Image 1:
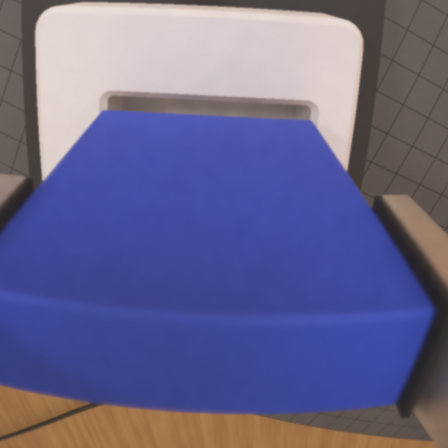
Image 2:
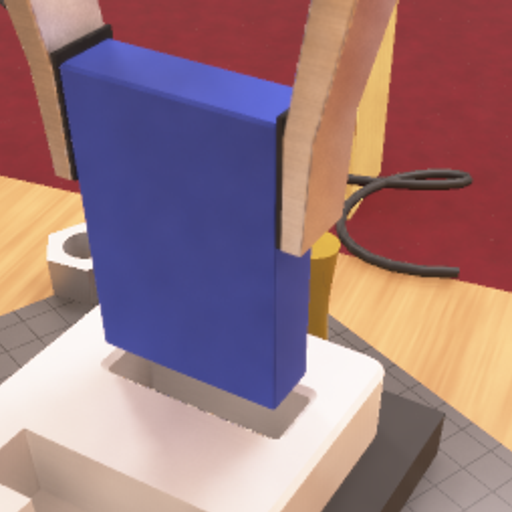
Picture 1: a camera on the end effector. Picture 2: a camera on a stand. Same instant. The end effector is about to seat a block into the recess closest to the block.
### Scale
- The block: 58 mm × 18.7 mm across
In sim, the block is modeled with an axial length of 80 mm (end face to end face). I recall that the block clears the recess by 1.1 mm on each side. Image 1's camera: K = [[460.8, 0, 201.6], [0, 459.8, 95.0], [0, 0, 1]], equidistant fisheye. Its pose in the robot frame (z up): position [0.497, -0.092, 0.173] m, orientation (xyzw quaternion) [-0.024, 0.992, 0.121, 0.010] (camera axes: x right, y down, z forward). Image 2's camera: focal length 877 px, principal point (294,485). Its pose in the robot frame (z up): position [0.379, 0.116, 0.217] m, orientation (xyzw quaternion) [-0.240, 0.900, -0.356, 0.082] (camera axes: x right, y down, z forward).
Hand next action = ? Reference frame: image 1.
It's lined up and straight, so guide it straight in.
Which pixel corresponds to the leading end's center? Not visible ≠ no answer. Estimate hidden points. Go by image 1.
(205,147)
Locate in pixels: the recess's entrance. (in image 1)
(207,136)
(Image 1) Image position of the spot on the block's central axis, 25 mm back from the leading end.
(203,185)
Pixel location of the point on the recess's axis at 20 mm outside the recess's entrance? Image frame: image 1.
(206,162)
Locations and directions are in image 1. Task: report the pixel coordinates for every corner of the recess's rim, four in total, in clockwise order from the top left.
(105,96), (313,107), (305,173), (106,163)
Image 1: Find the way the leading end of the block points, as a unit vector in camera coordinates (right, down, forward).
[0.03, -0.24, 0.97]
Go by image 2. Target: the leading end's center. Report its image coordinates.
(204,359)
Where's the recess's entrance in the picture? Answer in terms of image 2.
(207,379)
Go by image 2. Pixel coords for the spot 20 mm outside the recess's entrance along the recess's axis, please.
(204,324)
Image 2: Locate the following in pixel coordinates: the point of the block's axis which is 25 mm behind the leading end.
(199,286)
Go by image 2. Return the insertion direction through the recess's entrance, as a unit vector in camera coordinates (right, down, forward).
[-0.02, 0.68, 0.73]
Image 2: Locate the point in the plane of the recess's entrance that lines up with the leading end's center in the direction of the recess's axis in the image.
(205,379)
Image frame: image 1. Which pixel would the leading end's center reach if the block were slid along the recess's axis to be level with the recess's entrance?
(206,138)
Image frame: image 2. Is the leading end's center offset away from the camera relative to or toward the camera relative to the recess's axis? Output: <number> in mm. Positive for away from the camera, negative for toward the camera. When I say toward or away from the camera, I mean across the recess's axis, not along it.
-0.1
